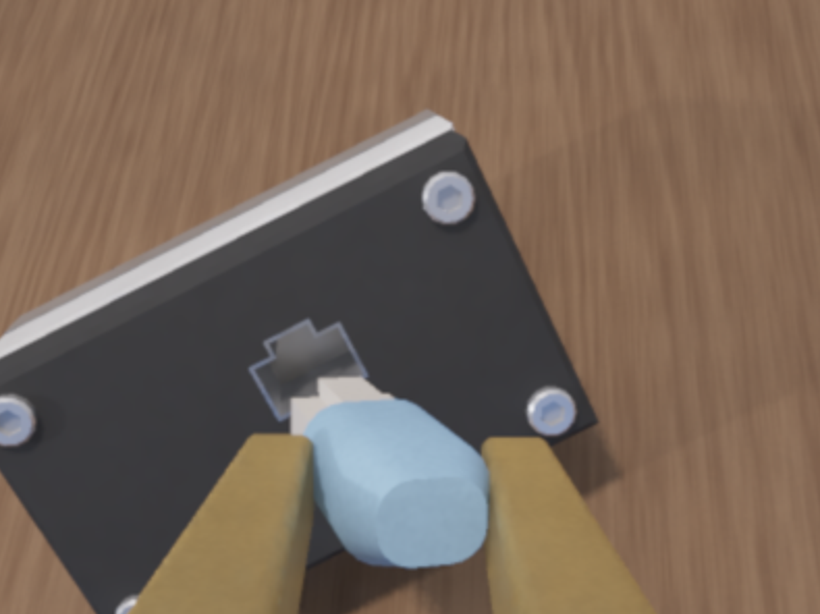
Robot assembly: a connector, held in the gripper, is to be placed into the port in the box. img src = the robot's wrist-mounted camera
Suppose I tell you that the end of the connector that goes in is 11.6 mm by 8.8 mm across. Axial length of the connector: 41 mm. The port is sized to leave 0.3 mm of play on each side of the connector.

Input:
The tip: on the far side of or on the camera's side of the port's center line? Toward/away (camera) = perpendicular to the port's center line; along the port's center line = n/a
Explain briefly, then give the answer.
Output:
Tip at (340, 422), port at (308, 372)
Gap along the axis ≈ 16.4 mm
Pushed straight in, it lands at (334, 385)
Its miss has a component of 15.6 px away from the camera
Scale that way ≈ 7.32 px/mm
Offset = 15.6 / 7.32 = 2.1 mm
Final answer: Far side
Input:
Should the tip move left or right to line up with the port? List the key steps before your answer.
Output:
Tip at (340, 422), port at (308, 372)
Gap along the axis ≈ 16.4 mm
Pushed straight in, it lands at (334, 385)
Its miss has a component of 24.5 px right
Scale that way ≈ 7.65 px/mm
Offset = 24.5 / 7.65 = 3.2 mm
Final answer: Left
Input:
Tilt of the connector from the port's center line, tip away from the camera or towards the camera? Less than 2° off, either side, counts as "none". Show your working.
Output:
Tip at (340, 422)
30 mm back along its center line: (402, 489)
If it were straight, that would be at (353, 518)
The difference has a component of 21.7 px towards the camera
At about 9.73 px/mm, that's 21.7 / 9.73 = 2.2 mm
Its tail end leans asin(2.2 / 30) = 4° that way, so its tip points away from the camera
Final answer: Away
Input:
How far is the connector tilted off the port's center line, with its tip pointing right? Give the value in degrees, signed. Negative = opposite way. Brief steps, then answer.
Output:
Tip at (340, 422)
30 mm back along its center line: (402, 489)
If it were straight, that would be at (353, 518)
The difference has a component of 51.5 px right
At about 10.5 px/mm, that's 51.5 / 10.5 = 4.9 mm
Its tail end leans asin(4.9 / 30) = 9° that way, so its tip points left
Final answer: -9
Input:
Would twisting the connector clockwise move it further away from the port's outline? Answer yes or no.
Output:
Yes
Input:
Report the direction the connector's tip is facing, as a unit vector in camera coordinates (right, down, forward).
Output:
[-0.29, -0.20, 0.93]
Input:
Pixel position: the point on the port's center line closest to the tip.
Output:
(311, 408)
